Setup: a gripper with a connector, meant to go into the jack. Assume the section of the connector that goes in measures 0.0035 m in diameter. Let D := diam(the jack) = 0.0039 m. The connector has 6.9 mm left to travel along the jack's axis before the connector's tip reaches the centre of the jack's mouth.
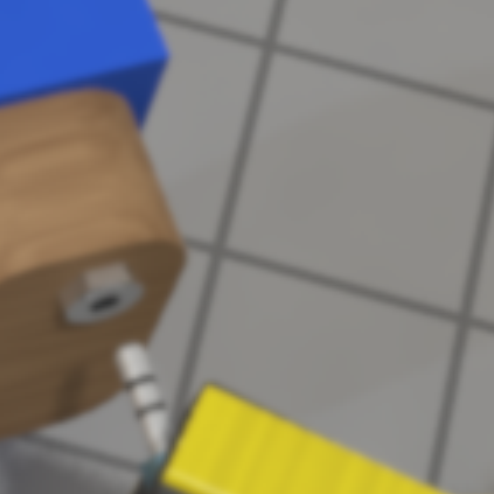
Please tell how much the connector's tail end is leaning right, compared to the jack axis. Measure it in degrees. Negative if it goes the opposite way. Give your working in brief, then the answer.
Leading end at [127, 348]
10 mm back along its center line: [156, 426]
If it were straight, that would be at [156, 425]
The difference has a component of 1.1 px left
At about 8.85 px/mm, that's 1.1 / 8.85 = 0.1 mm
Its tail end leans asin(0.1 / 10) = 1° that way, so its leading end points right
Final answer: -1

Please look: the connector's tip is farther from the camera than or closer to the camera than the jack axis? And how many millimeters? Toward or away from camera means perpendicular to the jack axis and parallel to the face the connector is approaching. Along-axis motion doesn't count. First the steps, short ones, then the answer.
Leading end at [127, 348], jack at [104, 303]
Gap along the axis ≈ 6.9 mm
Pushed straight in, it lands at [108, 296]
Its miss has a component of 5.6 px closer to the camera
Scale that way ≈ 3.02 px/mm
Offset = 5.6 / 3.02 = 1.9 mm
Final answer: closer, 1.9 mm
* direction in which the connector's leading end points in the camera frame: [-0.28, -0.91, 0.31]
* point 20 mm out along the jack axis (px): [162, 455]
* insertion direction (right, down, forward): [-0.28, -0.90, 0.35]
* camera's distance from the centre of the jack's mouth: 24.6 cm
